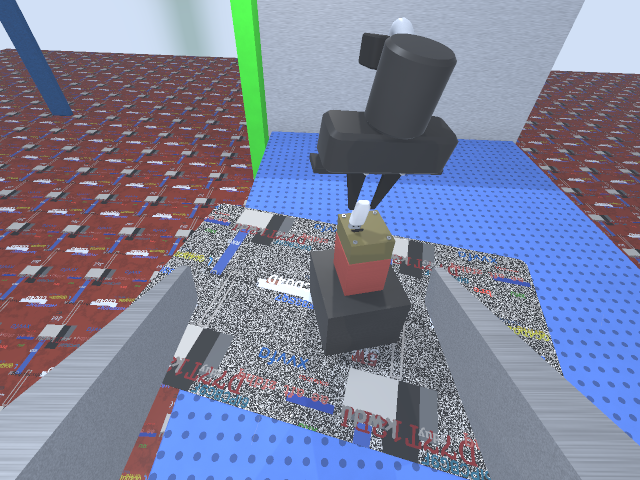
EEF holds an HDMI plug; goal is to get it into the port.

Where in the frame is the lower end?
x=354, y=227
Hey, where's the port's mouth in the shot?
x=357, y=230
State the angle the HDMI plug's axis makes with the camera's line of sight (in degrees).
45
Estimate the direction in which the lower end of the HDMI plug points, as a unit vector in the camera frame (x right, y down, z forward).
[-0.16, 0.64, 0.75]
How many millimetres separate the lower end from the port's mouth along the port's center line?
4.0 mm
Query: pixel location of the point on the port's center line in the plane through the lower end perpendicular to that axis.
x=358, y=227
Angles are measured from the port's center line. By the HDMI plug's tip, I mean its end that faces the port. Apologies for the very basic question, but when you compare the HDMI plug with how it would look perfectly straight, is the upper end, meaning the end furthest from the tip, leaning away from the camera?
No
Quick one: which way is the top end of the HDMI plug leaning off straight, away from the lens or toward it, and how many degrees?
Toward the lens, 6°
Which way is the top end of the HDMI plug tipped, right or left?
It's tipped right.
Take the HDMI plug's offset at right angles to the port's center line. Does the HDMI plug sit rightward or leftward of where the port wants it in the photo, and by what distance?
Leftward, 3.9 mm
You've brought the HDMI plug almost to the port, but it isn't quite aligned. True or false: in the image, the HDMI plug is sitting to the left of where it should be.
True
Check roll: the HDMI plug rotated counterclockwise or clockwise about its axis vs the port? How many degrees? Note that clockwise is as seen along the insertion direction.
Can't tell exactly from this view: probably between 13° clockwise and 16° counterclockwise. I'd look again from closer, or from another side.
